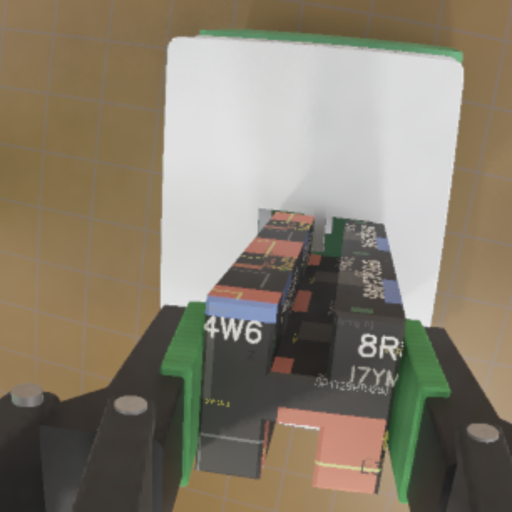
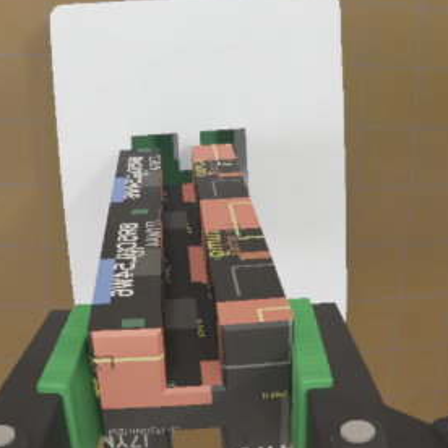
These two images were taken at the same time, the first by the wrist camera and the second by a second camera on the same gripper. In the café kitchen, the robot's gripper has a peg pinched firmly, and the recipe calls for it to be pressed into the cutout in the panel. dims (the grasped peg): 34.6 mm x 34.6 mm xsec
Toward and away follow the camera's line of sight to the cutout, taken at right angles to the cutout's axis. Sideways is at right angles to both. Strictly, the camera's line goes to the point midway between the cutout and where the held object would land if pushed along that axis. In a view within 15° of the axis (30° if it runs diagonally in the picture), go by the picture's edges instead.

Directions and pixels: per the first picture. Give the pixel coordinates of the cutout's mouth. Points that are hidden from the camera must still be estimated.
(310, 269)

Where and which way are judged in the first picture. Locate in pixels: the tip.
(324, 270)

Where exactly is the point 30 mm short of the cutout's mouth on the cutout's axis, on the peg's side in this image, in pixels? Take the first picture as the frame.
(295, 302)

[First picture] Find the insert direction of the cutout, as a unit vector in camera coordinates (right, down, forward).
[0.20, -0.30, 0.93]

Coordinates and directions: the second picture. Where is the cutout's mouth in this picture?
(192, 188)

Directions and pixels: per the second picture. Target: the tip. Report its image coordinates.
(178, 198)

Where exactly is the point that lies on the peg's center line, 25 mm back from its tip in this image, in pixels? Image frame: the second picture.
(180, 228)

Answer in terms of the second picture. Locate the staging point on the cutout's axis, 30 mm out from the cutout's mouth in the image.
(203, 210)

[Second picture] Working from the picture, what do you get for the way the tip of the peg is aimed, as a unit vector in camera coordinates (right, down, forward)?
[-0.09, -0.25, 0.96]

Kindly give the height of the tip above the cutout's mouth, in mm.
4.3

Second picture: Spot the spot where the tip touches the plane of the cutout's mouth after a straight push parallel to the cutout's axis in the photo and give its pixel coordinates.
(176, 195)

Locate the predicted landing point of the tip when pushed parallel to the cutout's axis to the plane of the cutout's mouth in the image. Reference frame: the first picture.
(326, 265)

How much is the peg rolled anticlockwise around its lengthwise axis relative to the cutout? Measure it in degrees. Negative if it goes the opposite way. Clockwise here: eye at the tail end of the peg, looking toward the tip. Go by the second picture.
0

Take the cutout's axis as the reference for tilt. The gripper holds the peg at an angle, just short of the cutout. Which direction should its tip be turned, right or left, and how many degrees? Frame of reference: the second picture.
Left, 4 degrees

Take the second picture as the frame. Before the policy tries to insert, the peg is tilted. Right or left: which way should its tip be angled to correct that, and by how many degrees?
Left, 4 degrees

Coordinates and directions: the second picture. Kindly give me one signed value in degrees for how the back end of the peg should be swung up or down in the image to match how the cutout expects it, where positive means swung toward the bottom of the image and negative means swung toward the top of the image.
-7°

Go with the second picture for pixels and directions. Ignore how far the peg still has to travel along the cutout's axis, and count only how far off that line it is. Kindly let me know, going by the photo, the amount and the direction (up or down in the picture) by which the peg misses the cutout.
Down, 2.0 mm

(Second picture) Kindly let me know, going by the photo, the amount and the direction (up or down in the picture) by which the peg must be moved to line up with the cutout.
Up, 2.0 mm

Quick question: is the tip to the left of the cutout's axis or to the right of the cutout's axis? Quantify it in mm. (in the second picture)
4.9 mm left

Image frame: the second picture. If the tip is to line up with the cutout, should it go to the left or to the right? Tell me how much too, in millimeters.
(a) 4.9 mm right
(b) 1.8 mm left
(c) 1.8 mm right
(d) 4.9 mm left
a

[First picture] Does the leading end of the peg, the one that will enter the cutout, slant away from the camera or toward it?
away

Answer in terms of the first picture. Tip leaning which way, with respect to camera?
Away from the camera.
